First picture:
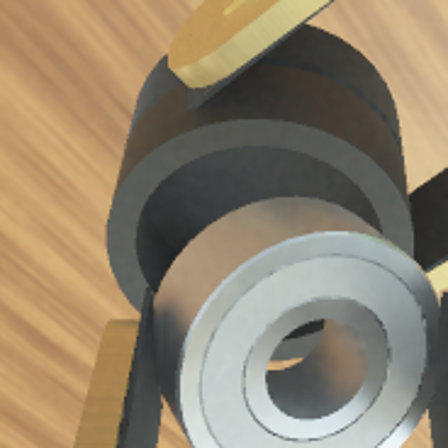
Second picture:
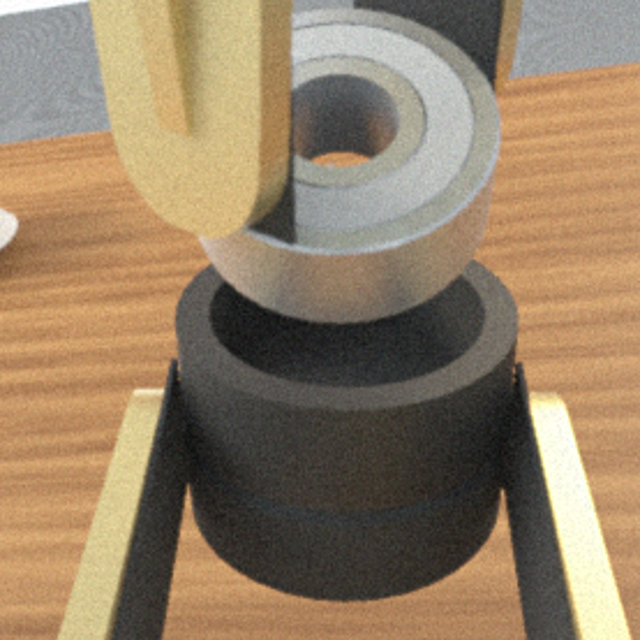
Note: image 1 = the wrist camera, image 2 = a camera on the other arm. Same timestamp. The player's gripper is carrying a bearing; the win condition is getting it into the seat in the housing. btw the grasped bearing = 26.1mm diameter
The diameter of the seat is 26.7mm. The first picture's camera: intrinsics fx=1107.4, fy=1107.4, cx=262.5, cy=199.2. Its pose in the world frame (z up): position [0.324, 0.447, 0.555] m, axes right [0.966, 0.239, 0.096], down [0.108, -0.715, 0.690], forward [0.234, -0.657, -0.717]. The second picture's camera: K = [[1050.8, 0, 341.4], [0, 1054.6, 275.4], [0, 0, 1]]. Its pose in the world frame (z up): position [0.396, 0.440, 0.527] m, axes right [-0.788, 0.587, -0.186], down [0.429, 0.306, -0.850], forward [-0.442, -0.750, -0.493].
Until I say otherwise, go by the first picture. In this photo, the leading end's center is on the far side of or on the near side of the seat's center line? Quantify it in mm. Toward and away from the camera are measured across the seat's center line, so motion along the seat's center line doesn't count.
1 mm to the near side
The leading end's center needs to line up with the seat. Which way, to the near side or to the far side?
far side
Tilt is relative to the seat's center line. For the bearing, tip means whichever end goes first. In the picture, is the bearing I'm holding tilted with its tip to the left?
Yes
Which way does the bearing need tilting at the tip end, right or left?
Right
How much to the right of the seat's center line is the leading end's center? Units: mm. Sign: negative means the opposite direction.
2
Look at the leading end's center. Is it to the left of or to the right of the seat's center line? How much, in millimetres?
2 mm right
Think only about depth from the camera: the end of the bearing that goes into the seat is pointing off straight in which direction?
Away from the camera
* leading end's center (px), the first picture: [278, 324]
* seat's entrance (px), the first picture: [259, 250]
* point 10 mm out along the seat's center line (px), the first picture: [255, 312]
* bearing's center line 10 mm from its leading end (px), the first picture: [317, 369]
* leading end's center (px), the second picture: [341, 196]
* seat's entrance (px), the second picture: [346, 306]
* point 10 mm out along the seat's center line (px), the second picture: [347, 213]
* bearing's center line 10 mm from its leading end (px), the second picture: [338, 119]
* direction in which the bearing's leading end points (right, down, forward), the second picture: [0.02, 0.55, 0.84]
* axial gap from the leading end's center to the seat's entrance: 13 mm
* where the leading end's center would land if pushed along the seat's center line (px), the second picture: [340, 320]
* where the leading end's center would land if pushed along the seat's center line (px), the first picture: [280, 242]
